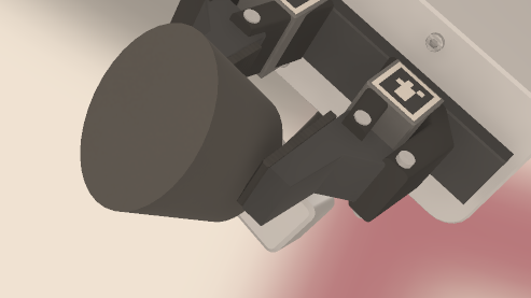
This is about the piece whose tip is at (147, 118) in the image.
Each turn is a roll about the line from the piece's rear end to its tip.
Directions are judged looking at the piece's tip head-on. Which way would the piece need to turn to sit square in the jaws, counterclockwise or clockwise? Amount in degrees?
Clockwise, 17 degrees
